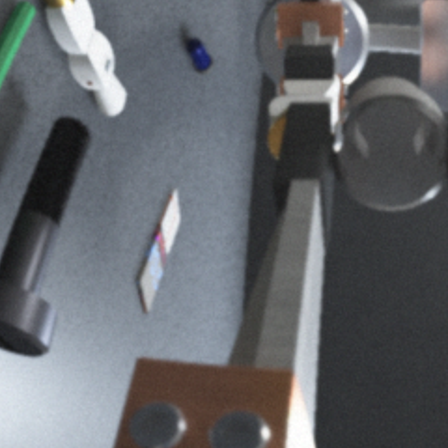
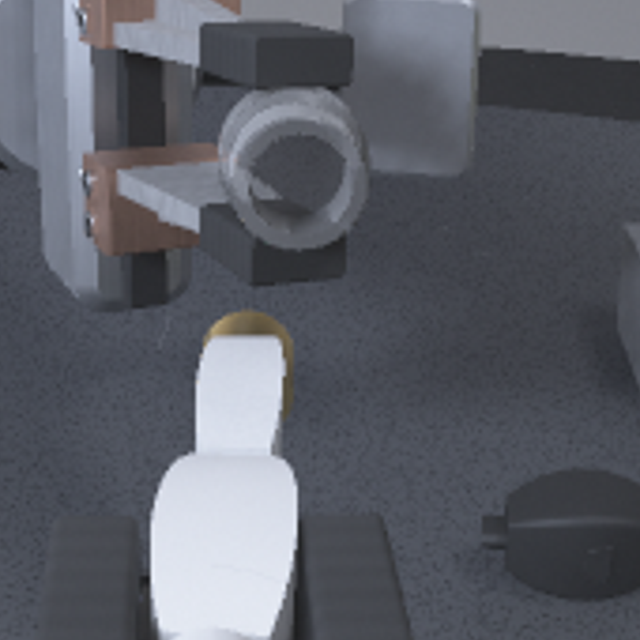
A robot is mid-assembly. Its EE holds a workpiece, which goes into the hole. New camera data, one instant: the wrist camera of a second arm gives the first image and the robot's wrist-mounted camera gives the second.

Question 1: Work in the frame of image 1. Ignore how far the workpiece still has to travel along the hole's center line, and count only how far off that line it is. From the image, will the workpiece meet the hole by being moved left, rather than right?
No

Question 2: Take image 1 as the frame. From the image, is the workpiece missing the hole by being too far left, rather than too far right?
Yes

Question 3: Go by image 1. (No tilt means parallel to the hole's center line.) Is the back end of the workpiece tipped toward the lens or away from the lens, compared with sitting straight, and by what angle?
Away from the lens, 4°

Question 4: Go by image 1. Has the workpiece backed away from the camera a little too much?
Yes

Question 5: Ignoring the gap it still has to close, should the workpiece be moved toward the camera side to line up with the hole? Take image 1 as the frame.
Yes
